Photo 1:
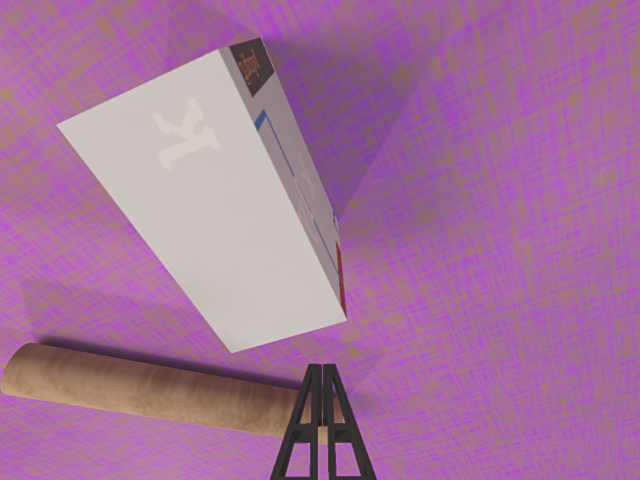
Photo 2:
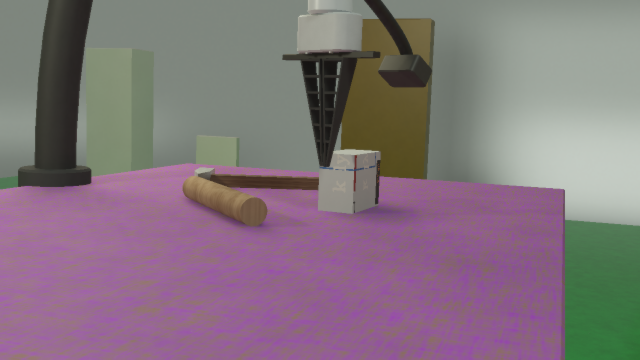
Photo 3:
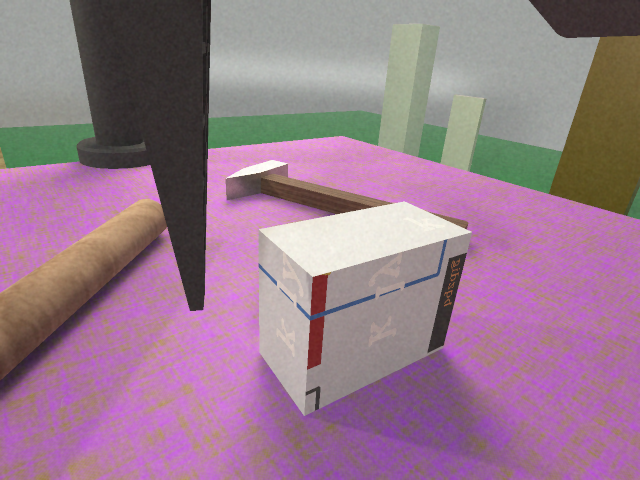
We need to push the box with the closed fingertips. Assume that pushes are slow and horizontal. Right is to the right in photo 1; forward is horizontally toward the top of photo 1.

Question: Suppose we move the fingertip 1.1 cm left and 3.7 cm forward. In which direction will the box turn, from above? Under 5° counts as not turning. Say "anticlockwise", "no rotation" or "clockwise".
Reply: no rotation

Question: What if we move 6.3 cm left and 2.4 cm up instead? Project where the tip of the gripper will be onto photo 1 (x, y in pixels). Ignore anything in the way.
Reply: (133, 426)

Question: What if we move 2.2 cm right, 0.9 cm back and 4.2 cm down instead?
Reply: (365, 309)

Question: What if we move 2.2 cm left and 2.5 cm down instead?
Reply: (271, 321)

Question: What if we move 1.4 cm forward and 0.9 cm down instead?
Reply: (321, 325)

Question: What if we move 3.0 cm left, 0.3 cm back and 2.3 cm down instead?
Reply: (254, 329)

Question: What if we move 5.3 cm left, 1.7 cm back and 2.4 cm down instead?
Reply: (209, 348)
